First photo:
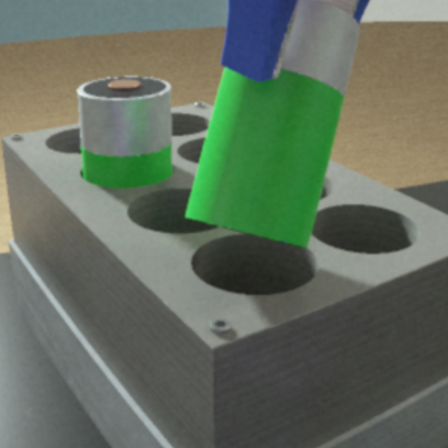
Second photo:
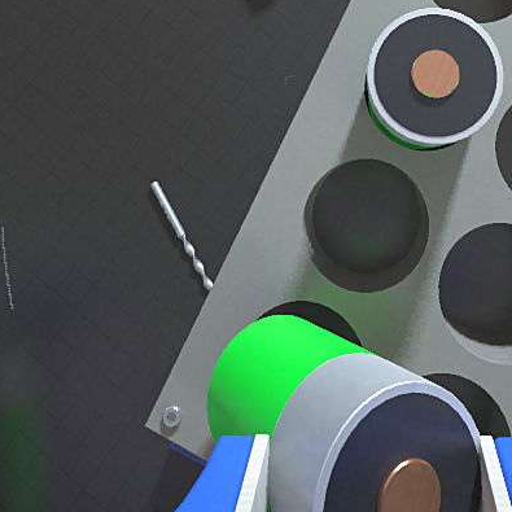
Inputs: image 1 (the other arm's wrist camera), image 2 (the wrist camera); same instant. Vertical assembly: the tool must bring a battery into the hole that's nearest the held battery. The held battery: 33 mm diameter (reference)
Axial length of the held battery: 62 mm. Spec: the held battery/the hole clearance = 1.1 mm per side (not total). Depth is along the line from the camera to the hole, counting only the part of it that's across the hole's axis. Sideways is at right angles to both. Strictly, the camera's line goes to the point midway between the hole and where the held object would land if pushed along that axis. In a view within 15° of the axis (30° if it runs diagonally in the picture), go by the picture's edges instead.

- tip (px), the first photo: (246, 233)
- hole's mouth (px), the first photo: (254, 261)
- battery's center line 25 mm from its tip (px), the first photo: (269, 141)
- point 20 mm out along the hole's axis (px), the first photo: (256, 194)
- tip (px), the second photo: (273, 389)
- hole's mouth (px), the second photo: (299, 373)
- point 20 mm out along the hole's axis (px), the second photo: (289, 403)
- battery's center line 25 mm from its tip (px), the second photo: (315, 423)
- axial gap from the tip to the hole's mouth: 10.8 mm
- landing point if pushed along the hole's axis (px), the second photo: (280, 374)
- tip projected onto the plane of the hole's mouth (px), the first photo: (245, 269)

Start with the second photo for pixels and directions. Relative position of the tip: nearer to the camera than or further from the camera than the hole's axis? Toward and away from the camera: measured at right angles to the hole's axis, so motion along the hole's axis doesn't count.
further

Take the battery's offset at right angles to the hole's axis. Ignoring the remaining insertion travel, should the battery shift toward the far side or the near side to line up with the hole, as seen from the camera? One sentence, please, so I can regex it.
It should shift toward the near side.

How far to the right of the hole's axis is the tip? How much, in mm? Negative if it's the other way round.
-4.7

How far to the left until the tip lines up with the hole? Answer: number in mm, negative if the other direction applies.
-4.7

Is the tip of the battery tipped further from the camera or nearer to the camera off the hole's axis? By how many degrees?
further, 13.4°

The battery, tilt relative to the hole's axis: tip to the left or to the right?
left

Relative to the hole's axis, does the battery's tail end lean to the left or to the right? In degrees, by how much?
right, 26.2°

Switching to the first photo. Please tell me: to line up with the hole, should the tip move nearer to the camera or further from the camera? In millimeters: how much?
further, 4.5 mm

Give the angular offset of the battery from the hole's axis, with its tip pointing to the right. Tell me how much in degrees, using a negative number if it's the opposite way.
-12.7

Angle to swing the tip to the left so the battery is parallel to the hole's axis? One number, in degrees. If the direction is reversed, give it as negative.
-12.7
